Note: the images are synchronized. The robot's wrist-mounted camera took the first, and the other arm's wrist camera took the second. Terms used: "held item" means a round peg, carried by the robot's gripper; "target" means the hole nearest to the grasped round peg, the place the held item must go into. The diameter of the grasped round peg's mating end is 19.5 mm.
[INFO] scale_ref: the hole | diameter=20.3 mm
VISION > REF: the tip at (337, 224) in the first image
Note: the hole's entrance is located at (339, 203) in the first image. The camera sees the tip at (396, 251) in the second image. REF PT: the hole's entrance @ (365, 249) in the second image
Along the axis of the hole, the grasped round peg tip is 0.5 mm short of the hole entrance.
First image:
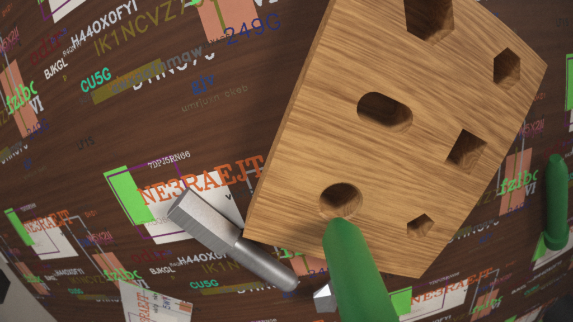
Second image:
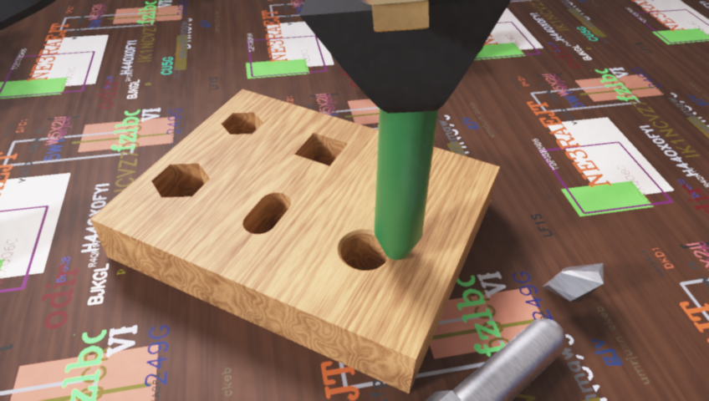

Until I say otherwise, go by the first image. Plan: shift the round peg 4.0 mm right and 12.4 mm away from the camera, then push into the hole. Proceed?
No. That move goes the wrong way. Swing the round peg's tail end 4 deg left, pivoting on its tip. Shift the round peg 4.0 mm right and 12.4 mm toward the camera. Then push it straight in.
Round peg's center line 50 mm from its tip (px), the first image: (363, 303)
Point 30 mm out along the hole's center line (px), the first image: (351, 244)
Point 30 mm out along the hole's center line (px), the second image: (368, 197)
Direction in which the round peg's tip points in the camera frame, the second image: [-0.01, 0.76, 0.65]
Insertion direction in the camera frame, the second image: [-0.02, 0.72, 0.69]
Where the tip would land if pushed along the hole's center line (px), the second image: (396, 252)
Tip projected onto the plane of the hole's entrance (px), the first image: (336, 224)
